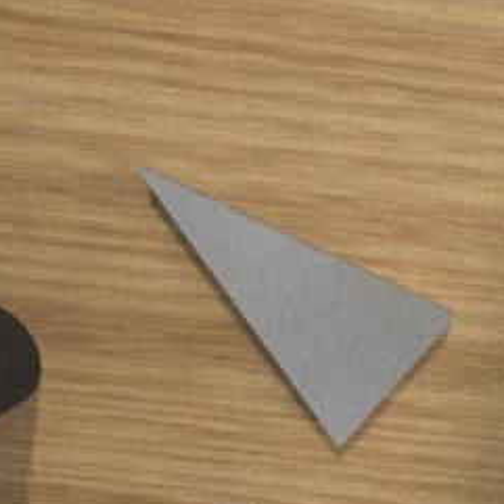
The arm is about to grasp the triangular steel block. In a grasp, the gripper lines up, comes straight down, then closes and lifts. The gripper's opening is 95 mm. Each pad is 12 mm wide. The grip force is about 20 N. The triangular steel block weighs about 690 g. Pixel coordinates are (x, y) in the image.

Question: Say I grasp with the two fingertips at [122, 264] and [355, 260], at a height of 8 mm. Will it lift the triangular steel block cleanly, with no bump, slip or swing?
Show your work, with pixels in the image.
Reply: Way in: a finger hits the triangular steel block at [356, 278].
Answer: No
